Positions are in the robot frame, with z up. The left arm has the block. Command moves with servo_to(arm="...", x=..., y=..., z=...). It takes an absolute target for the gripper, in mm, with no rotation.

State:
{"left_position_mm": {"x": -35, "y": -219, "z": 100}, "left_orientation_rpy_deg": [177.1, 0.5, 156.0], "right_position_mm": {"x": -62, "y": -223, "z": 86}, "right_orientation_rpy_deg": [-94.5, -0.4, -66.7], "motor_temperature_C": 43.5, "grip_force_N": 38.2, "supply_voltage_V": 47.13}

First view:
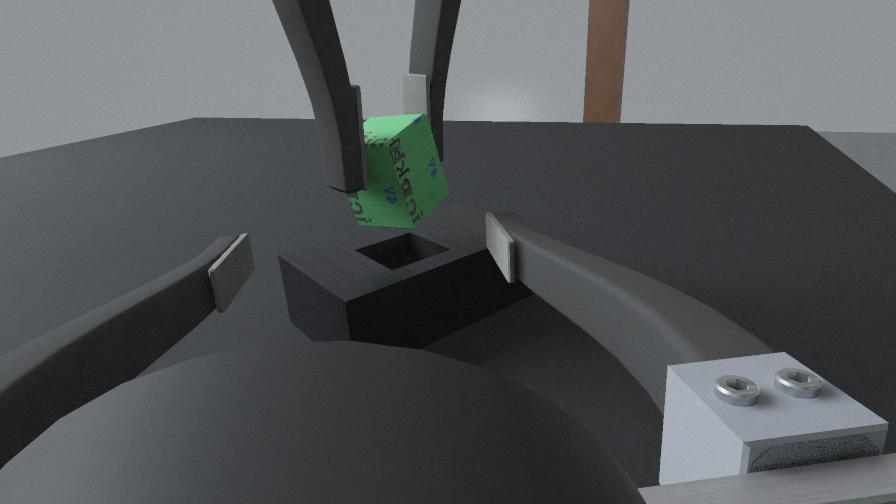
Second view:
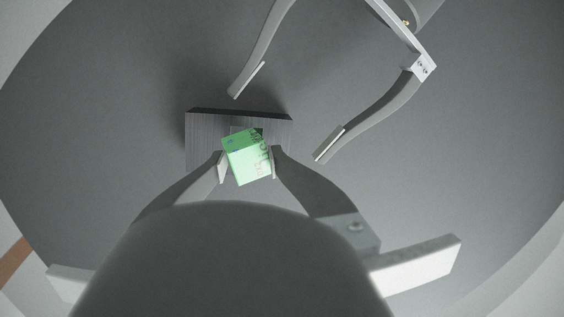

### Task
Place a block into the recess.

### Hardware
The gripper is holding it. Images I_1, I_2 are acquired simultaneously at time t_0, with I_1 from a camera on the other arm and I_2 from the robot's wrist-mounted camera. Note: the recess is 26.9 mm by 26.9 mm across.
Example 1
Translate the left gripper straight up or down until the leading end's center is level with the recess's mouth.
servo_to(arm="left", x=-35, y=-219, z=85)
